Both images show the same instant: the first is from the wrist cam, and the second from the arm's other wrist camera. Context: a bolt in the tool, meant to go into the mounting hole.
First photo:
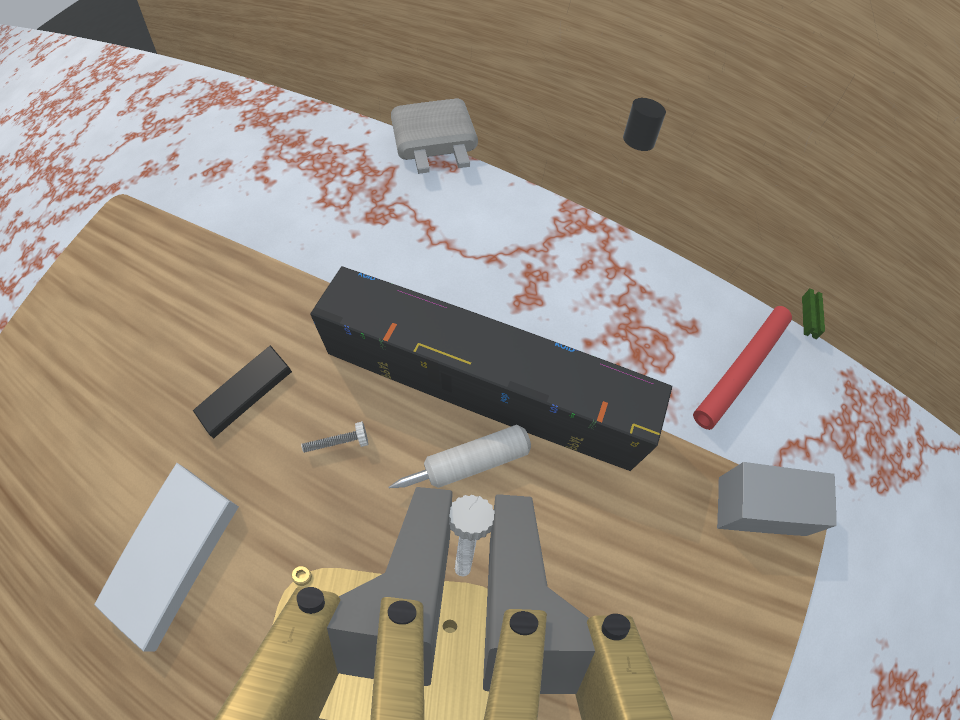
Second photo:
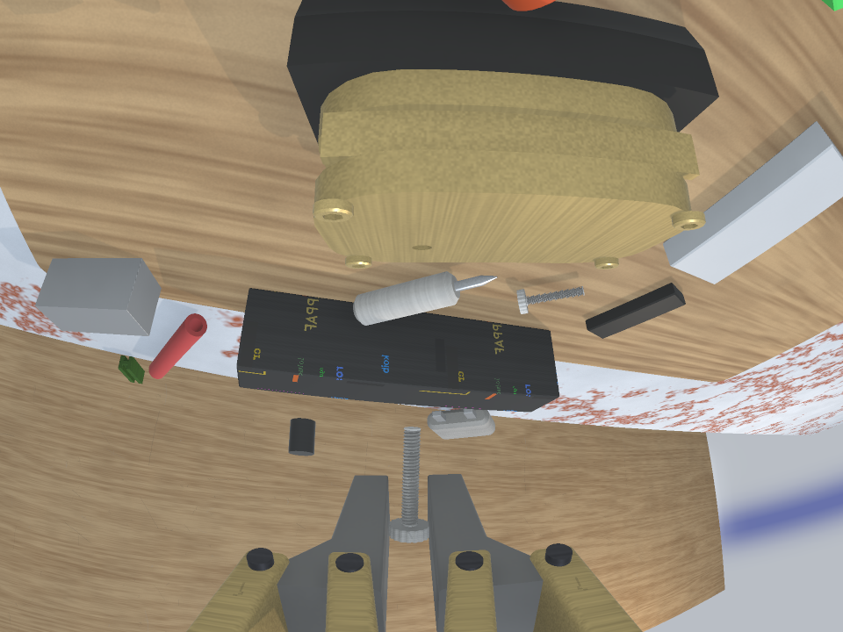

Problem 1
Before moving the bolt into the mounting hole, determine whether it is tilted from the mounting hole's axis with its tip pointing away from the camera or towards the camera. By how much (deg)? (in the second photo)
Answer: 0 degrees
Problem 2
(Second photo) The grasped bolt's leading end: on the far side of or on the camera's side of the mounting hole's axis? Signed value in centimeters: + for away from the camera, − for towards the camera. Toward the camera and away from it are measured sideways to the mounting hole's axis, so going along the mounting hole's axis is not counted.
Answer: 0.0
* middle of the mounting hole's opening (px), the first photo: [449, 626]
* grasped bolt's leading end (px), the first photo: [462, 569]
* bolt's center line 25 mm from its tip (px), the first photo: [471, 516]
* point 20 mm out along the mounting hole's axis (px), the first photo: [450, 602]
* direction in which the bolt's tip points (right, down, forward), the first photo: [-0.10, 0.76, 0.64]
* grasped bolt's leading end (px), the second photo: [412, 427]
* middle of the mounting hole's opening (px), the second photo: [421, 247]
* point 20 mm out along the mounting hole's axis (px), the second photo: [422, 335]
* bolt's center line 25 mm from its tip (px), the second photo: [409, 531]
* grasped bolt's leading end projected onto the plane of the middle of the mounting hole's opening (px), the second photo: [410, 248]
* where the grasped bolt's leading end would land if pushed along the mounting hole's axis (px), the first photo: [458, 626]
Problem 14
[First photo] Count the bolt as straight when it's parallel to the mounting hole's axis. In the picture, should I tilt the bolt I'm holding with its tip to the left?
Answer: No
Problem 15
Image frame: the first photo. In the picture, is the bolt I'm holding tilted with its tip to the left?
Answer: Yes
